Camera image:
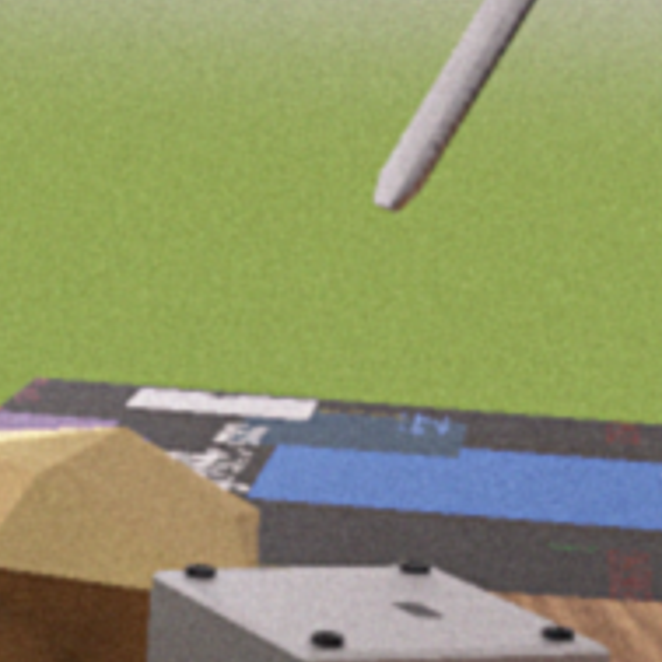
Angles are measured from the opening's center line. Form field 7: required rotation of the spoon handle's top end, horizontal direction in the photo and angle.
Left, 27.1°
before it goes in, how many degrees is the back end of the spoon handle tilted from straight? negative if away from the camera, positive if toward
-11.0°
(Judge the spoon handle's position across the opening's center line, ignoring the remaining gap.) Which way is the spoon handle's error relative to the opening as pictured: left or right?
Left
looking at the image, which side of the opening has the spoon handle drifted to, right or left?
left
